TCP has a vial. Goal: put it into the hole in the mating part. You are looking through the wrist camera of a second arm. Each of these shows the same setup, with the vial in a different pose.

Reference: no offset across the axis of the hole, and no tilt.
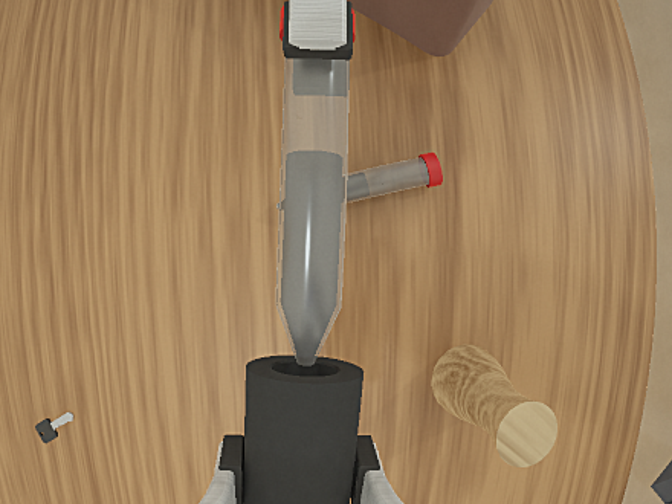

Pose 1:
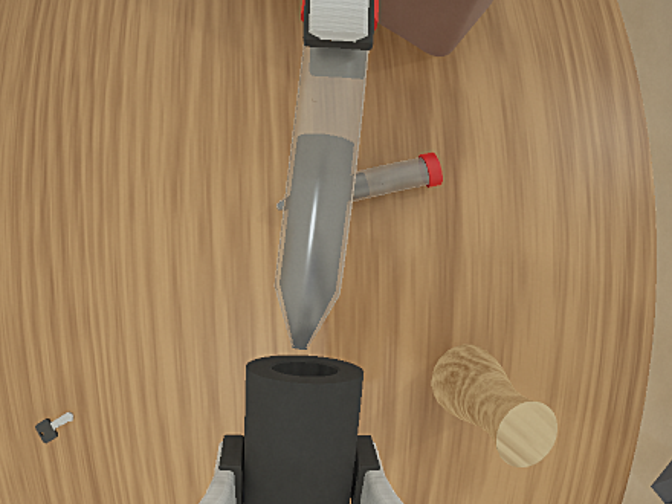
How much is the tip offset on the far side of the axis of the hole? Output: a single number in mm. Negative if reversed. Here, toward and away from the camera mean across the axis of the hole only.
0.2
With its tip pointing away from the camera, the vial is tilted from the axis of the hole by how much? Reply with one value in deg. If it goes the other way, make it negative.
2

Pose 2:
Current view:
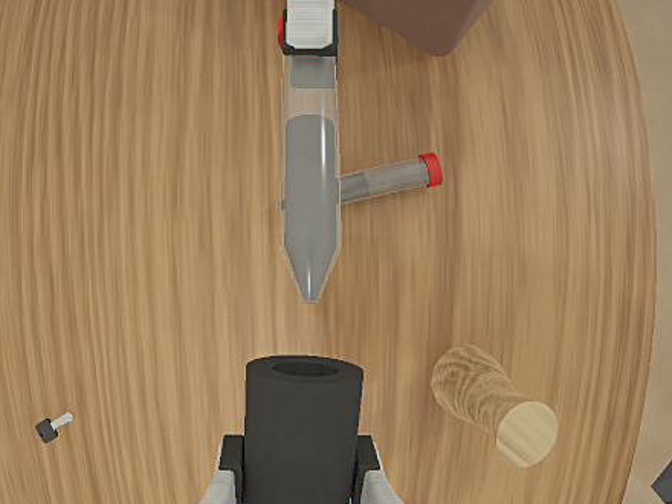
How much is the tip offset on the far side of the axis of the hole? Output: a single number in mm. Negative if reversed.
6.6
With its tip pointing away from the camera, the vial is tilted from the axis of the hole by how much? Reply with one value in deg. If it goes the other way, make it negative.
-13

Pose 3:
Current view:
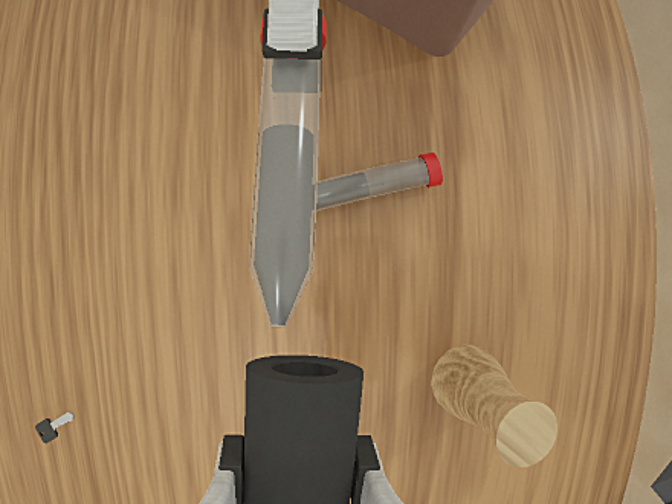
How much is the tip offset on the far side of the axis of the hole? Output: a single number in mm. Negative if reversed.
-0.5
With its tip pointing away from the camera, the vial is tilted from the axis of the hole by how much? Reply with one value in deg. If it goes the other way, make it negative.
-11

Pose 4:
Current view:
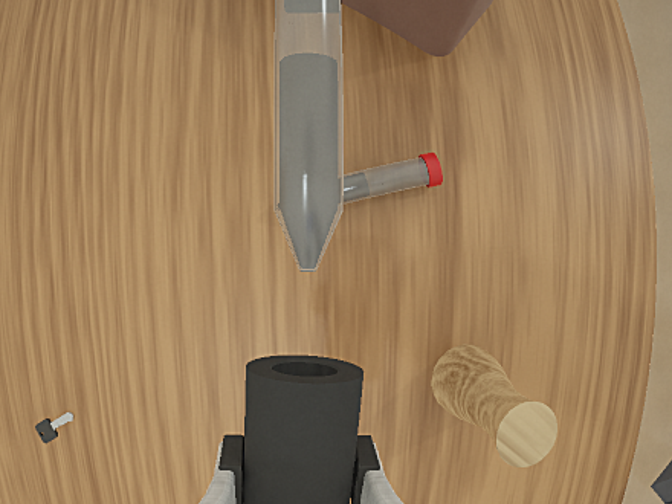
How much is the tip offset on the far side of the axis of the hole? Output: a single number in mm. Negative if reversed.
-2.6
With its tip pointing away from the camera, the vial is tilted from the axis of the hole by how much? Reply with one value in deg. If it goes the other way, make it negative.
4

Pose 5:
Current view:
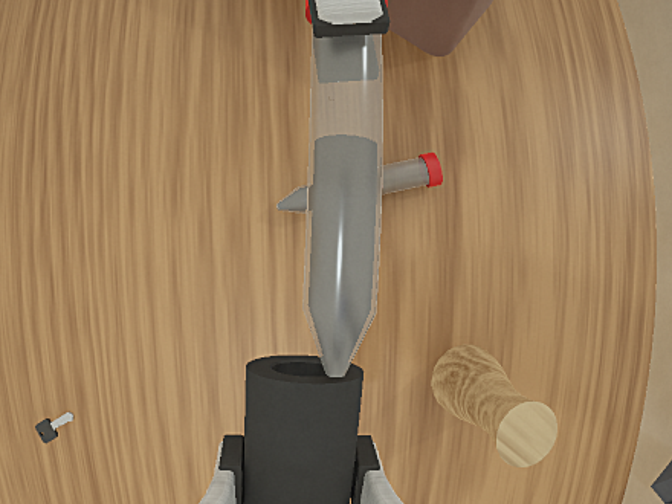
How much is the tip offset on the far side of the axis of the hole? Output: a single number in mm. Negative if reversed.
-14.1
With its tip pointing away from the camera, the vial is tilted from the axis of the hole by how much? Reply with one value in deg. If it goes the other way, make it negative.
-1

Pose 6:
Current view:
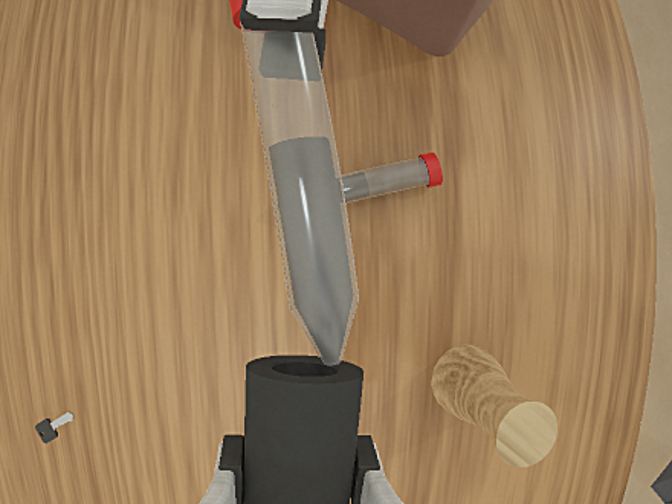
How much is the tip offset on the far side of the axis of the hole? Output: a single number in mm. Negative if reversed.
-6.1
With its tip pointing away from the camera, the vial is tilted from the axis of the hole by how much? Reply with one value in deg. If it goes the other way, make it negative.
4

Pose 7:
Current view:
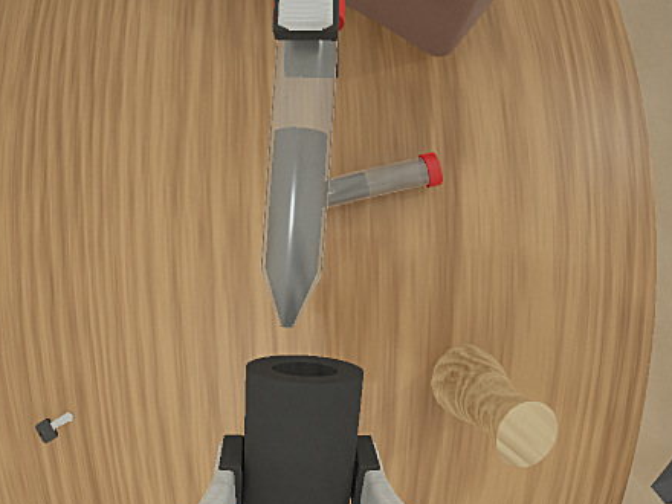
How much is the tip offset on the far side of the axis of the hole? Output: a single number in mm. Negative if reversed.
10.3
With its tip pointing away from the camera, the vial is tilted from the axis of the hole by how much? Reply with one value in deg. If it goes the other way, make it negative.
3
